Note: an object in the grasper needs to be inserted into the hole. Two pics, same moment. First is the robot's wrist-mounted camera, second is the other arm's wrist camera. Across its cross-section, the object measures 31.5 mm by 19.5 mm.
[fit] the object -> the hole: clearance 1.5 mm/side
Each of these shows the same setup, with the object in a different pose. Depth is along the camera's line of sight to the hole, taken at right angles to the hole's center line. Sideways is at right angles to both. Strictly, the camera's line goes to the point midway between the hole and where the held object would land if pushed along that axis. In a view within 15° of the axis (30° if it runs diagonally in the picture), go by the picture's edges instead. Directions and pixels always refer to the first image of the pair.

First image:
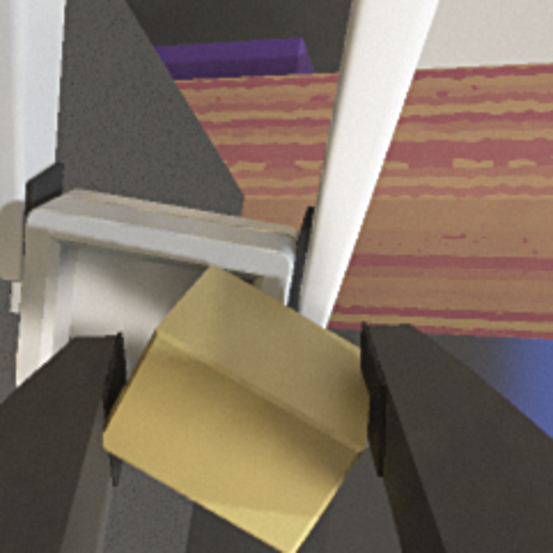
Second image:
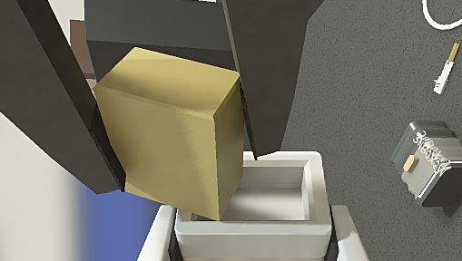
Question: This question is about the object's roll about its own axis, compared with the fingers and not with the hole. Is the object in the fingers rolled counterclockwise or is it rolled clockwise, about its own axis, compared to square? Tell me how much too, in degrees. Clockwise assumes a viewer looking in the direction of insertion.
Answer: 31° clockwise

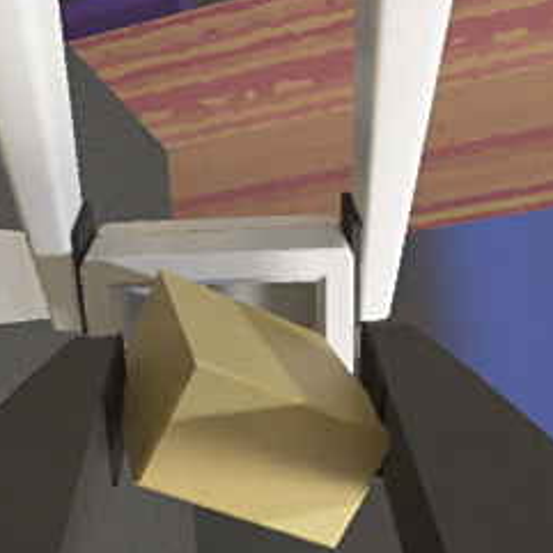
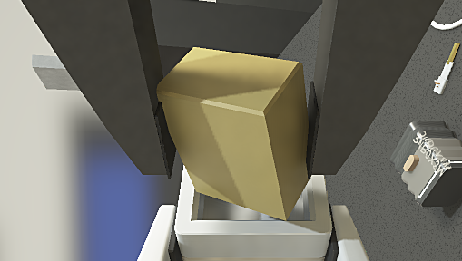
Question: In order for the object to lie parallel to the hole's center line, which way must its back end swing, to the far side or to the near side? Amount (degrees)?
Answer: 1° to the far side
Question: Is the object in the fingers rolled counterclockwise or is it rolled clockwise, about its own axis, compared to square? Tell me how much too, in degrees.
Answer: 28° clockwise

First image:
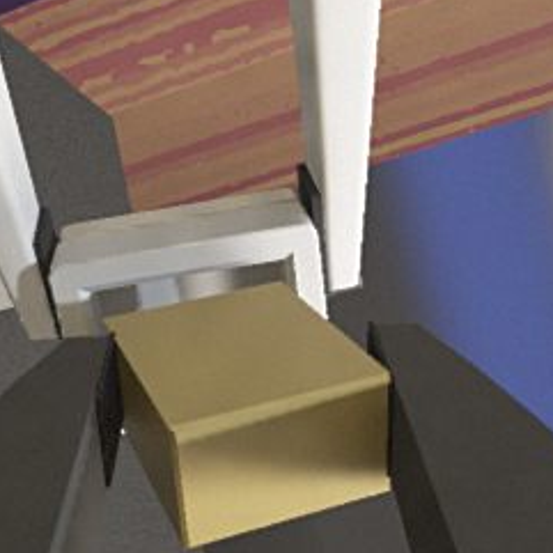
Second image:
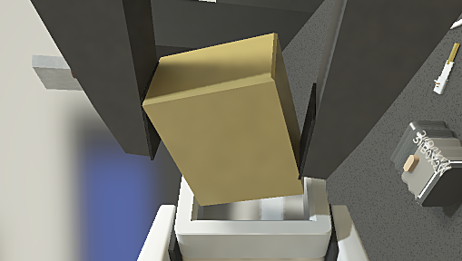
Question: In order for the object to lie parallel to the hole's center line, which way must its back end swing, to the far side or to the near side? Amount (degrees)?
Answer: 0°
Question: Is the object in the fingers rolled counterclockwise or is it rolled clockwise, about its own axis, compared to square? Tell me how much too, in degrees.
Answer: 2° counterclockwise

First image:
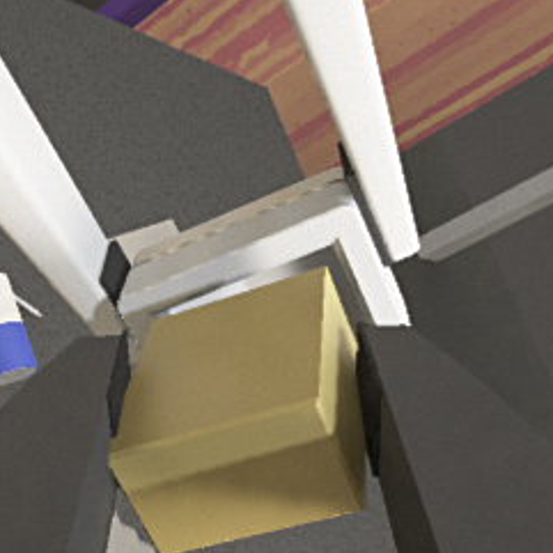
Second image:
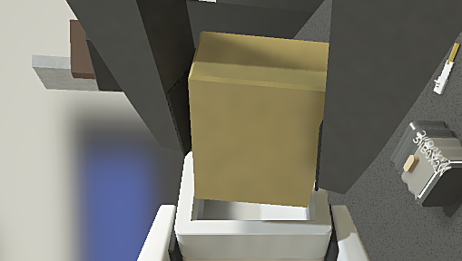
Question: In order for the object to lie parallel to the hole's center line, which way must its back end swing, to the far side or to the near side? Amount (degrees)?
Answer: 2° to the near side
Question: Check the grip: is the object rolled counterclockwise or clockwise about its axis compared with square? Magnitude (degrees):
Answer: 20° counterclockwise

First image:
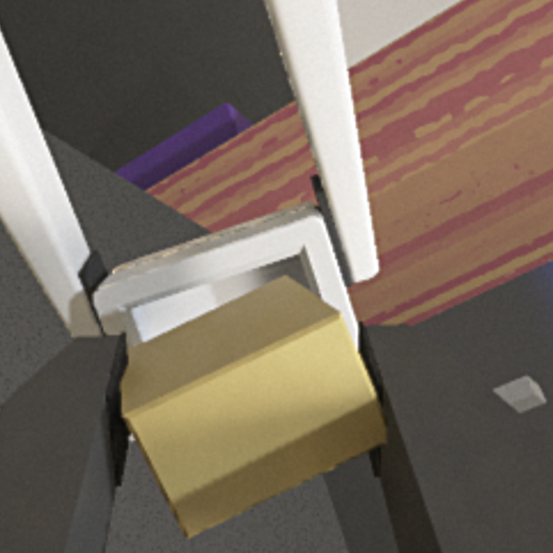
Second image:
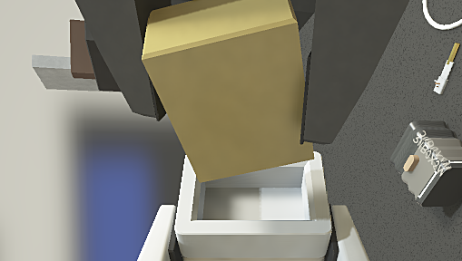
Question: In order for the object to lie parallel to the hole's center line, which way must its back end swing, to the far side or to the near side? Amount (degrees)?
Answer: 6° to the far side
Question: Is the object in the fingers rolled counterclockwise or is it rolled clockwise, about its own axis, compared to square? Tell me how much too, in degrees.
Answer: 22° counterclockwise

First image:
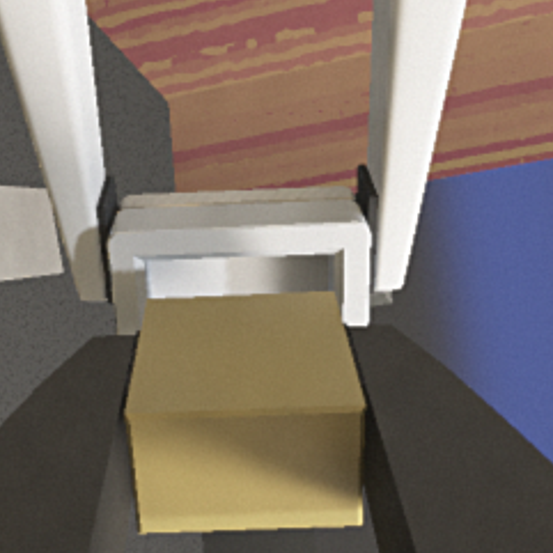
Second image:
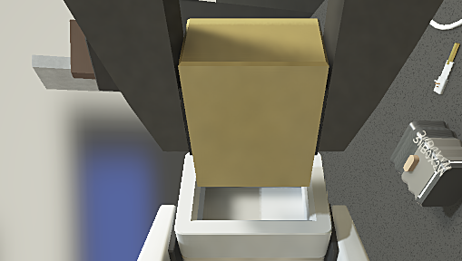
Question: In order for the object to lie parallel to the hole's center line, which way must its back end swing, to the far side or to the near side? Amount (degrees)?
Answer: 0°
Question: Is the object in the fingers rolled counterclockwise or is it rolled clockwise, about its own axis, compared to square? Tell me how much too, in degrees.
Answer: 0°
